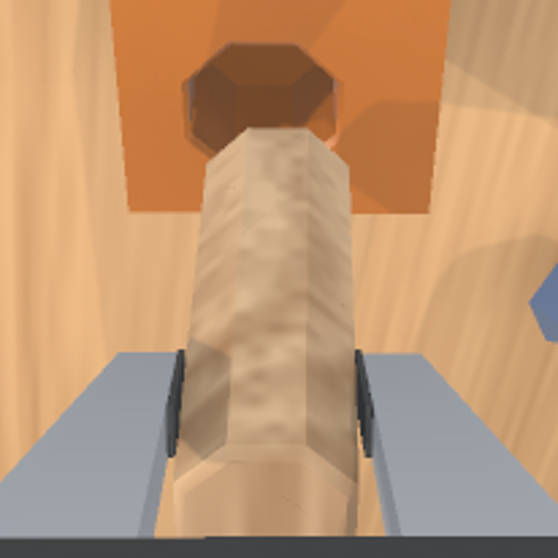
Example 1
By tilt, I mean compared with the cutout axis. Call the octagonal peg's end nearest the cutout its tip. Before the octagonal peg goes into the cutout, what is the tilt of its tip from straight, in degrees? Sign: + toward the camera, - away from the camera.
-5°

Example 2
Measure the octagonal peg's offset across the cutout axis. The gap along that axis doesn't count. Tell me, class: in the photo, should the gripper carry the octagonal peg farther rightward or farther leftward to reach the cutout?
It should carry it farther leftward.

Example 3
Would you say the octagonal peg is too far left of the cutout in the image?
No

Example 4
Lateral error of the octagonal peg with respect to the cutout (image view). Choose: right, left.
Right

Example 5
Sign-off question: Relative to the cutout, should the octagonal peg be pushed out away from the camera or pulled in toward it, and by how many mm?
In toward the camera, 5.3 mm
